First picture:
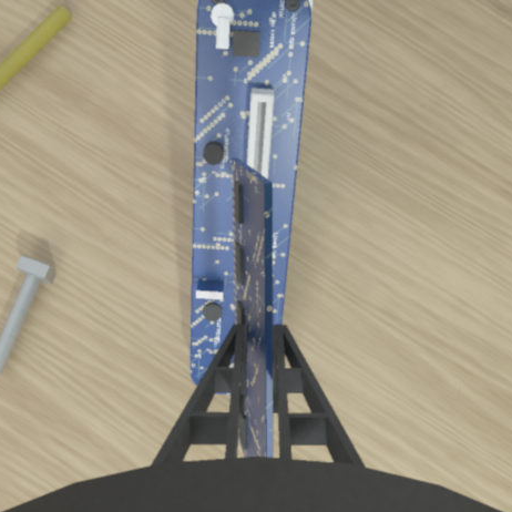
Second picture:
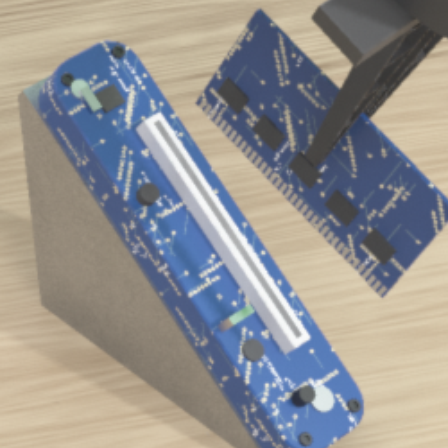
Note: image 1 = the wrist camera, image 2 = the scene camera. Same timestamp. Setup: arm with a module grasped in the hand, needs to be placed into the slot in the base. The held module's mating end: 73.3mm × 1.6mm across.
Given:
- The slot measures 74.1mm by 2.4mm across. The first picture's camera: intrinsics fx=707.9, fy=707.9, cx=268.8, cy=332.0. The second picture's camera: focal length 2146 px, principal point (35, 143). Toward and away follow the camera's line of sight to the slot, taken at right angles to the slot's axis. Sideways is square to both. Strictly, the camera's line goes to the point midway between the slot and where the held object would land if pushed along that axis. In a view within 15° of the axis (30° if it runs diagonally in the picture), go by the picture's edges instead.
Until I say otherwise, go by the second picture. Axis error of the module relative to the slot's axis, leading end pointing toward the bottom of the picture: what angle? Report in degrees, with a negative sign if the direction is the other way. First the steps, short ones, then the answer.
Leading end at (288, 198)
10 mm back along its center line: (304, 176)
If it were straight, that would be at (304, 185)
The difference has a component of 7.1 px toward the top of the picture
At about 3.78 px/mm, that's 7.1 / 3.78 = 1.9 mm
Its rear end leans asin(1.9 / 10) = 11° that way, so its leading end points toward the bottom of the picture
Answer: +11

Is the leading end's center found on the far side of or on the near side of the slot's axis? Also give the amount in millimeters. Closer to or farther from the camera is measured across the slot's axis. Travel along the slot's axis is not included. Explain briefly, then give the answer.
The second picture: leading end at (288, 198), slot at (227, 228)
The first picture: leading end at (237, 306), slot at (253, 228)
Let g be the gap along the axis, d the offset away from the second picture's camera, and s the offset downward in the second picture
s ≈ 3.8 mm
In the second picture it looks 17.8 mm out along the axis: 0.52 g + 0.85 d - 0.01 s = 17.8
In the first picture it looks -3.4 mm across the axis (right is positive): 1.0 d + 0.06 s = -3.4
Solving: g = 40.2 mm, d = -3.6 mm
Answer: 3.6 mm to the near side

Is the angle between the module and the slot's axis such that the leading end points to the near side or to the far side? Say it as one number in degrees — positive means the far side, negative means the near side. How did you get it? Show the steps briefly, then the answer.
Leading end at (288, 198)
10 mm back along its center line: (304, 176)
If it were straight, that would be at (304, 185)
The difference has a component of 6.1 px to the far side
At about 3.15 px/mm, that's 6.1 / 3.15 = 1.9 mm
Its rear end leans asin(1.9 / 10) = 11° that way, so its leading end points to the near side
Answer: -11

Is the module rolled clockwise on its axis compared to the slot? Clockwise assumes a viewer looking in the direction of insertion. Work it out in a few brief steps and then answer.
Across its leading end, its midline runs from (200, 106) to (379, 293)
Matched to the slot, that would run from (205, 103) to (374, 296)
So it's rolled about 3° counterclockwise
Answer: No
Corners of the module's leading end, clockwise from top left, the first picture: (231, 164), (238, 164), (243, 430), (237, 431)
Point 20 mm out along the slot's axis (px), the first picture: (252, 258)
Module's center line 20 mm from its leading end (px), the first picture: (251, 333)
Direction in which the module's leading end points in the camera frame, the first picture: [-0.20, -0.34, 0.92]
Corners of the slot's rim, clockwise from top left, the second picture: (154, 125), (160, 121), (301, 332), (295, 336)
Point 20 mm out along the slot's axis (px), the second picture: (256, 205)
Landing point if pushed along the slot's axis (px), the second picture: (227, 245)
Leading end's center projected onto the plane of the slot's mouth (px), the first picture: (241, 240)

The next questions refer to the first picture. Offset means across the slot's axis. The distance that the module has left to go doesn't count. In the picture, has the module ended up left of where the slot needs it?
Yes

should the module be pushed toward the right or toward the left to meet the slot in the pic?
toward the right
